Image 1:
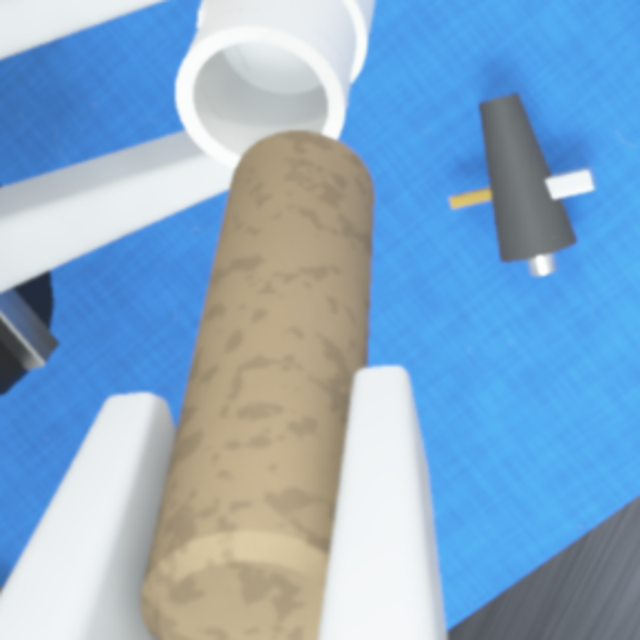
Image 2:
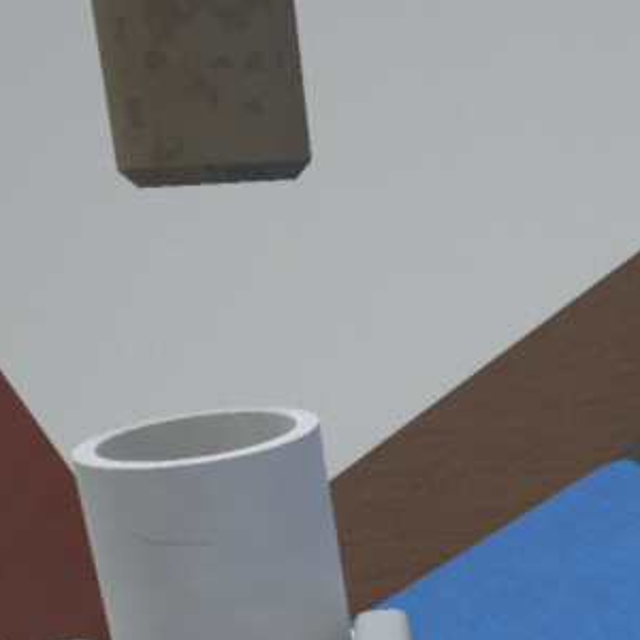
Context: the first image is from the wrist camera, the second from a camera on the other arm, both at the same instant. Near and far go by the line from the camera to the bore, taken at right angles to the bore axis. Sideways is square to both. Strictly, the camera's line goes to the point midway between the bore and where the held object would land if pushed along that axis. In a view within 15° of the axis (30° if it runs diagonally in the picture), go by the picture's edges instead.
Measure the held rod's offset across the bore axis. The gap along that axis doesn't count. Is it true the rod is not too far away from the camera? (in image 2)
No

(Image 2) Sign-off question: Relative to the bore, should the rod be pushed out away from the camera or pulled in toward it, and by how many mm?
In toward the camera, 7.1 mm

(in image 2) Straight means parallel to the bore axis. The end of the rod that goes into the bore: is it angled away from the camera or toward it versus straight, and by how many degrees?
Toward the camera, 2°

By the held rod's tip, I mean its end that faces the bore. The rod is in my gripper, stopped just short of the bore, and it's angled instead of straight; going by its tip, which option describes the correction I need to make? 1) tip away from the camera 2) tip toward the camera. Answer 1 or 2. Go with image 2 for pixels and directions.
1
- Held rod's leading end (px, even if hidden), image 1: (304, 186)
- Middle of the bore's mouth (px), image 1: (261, 103)
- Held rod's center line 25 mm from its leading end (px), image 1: (292, 276)
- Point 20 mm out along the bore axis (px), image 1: (242, 159)
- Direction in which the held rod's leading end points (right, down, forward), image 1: [-0.15, -0.57, 0.81]
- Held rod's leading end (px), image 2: (218, 184)
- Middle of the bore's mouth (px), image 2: (197, 435)
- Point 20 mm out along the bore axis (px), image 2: (163, 255)
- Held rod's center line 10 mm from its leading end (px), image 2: (206, 89)
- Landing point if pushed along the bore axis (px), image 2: (257, 414)
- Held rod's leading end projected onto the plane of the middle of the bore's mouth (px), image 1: (322, 109)

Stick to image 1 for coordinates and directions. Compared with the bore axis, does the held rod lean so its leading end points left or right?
Left
